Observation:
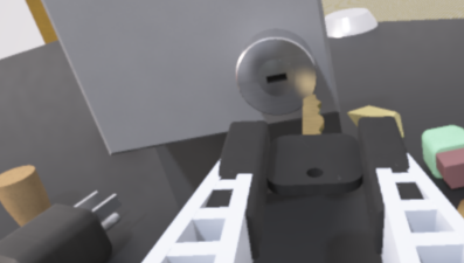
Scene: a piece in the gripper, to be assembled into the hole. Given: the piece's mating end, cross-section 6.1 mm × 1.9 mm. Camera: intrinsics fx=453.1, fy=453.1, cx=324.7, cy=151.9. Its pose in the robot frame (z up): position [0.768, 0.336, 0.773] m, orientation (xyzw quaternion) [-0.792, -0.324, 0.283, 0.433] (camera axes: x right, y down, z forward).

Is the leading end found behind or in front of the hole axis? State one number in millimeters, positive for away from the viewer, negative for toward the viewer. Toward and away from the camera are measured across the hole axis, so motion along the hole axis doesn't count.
7
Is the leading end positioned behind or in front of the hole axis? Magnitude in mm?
7 mm behind
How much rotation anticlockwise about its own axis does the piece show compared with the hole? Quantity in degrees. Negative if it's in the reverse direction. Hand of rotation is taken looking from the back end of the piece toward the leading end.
-8
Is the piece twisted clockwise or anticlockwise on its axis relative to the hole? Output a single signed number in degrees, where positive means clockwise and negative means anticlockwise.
8
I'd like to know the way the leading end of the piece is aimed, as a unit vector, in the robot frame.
[-0.78, 0.62, 0.07]
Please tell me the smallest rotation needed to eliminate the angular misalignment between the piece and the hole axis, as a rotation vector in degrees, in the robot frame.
[-2, -3, 3]
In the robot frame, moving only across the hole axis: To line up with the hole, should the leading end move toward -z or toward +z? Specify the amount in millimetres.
8 mm +z
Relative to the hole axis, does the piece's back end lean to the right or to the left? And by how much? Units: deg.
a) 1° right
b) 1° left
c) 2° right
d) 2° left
d
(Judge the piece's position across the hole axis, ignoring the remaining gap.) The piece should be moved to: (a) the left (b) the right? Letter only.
a
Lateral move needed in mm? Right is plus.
-11 mm
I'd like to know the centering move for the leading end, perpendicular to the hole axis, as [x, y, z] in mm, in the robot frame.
[-5.8, -8.2, 8.1]
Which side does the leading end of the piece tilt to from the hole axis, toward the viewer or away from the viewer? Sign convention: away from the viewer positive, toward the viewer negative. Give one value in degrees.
-4
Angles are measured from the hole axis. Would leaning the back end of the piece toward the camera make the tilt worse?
No
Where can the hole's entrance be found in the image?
(276, 78)
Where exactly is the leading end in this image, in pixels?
(312, 97)
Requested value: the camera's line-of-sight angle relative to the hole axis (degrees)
18
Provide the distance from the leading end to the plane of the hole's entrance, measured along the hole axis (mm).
1
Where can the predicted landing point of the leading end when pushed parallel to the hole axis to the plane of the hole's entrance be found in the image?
(312, 96)
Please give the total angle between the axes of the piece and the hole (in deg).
5
